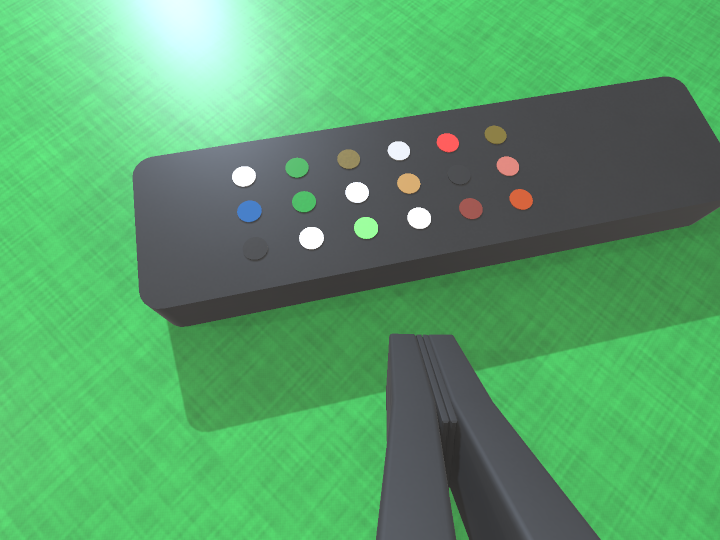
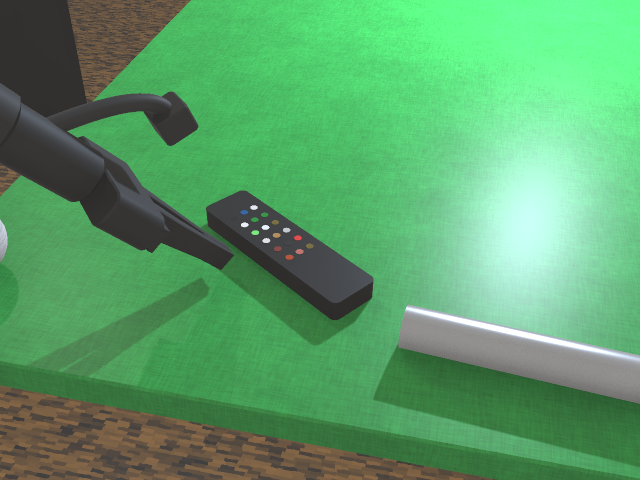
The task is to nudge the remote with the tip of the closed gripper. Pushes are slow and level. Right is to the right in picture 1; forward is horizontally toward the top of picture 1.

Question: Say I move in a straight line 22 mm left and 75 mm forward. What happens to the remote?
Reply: It slides, and turns clockwise by about 30° (seen from above).

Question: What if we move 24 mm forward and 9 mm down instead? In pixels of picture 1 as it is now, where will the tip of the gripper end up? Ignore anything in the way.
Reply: (410, 291)

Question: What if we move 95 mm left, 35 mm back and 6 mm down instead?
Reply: (33, 509)

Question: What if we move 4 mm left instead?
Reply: (404, 364)

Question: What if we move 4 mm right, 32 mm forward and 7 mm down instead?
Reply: (425, 264)
